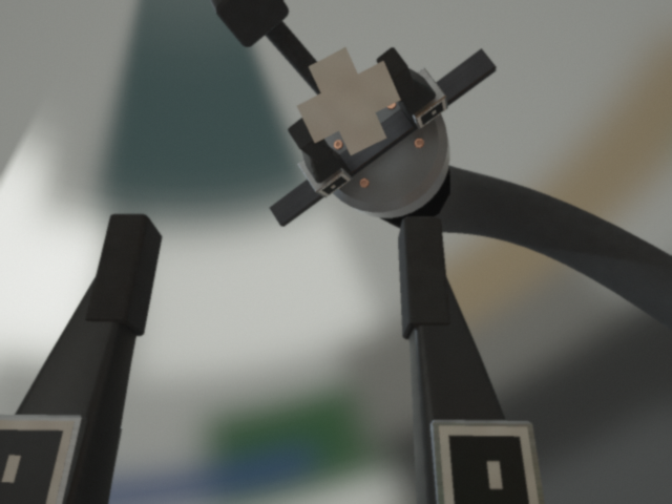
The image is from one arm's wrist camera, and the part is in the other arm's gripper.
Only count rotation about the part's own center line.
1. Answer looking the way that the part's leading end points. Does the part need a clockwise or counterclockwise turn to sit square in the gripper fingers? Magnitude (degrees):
10.5 degrees clockwise

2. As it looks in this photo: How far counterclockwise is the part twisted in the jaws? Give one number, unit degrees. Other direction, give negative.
-10.5

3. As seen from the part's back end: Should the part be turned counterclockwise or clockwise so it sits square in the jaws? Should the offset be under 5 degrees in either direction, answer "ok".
clockwise

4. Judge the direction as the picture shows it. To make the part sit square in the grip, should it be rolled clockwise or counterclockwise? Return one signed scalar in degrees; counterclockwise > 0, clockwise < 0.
10.5
